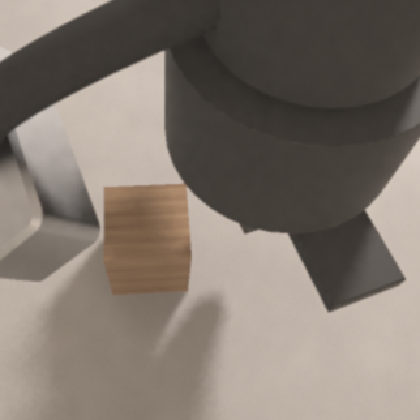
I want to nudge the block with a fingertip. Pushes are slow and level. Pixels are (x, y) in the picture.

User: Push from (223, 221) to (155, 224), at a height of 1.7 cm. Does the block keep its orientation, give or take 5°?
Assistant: No
